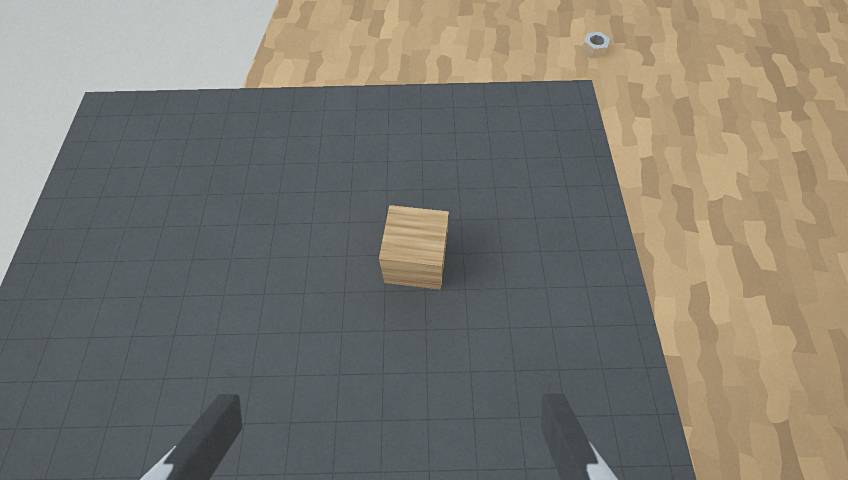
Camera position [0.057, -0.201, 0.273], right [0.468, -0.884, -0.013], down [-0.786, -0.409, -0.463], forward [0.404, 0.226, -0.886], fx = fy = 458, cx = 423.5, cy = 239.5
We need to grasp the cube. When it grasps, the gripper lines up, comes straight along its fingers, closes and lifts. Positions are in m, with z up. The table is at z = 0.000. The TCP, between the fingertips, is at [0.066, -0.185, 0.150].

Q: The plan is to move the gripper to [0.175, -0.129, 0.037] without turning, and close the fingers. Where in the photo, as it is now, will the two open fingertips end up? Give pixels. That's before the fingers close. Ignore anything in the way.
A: [351, 219] and [478, 218]

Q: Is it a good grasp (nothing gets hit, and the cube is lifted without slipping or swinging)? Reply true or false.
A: true

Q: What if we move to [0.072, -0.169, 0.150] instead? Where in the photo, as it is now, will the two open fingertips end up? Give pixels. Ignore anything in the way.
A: [207, 361] and [491, 360]

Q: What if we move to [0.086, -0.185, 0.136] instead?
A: [300, 355] and [554, 354]

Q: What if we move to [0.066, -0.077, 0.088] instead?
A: [95, 306] and [271, 305]

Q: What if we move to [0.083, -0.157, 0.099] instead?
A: [259, 351] and [459, 351]

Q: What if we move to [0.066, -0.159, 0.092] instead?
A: [244, 398] and [444, 397]

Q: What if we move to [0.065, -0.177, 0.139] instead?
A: [233, 406] and [504, 405]
